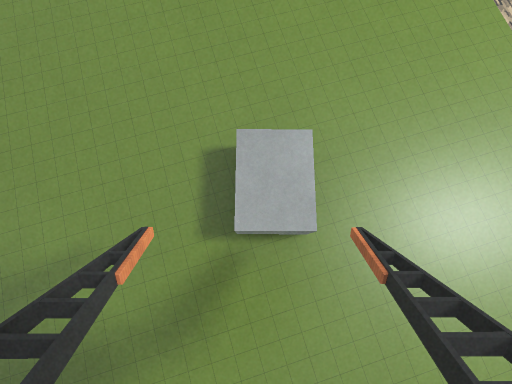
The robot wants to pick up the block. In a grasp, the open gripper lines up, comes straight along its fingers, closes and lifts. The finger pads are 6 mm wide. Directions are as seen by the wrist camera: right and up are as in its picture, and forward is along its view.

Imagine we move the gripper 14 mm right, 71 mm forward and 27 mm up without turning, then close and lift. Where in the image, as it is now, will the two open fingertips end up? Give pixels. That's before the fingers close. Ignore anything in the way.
(206, 183) and (335, 183)

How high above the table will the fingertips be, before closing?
9 mm

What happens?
It's held firmly, and lifts cleanly.
